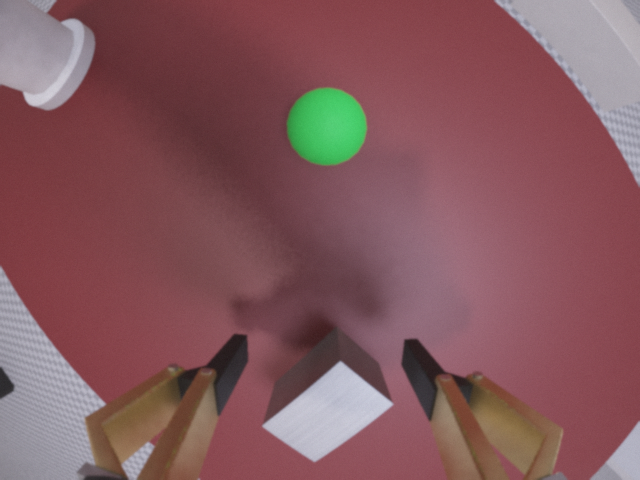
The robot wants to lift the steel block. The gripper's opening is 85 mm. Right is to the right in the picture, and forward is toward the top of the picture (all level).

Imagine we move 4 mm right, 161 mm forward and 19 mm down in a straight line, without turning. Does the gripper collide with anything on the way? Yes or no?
No
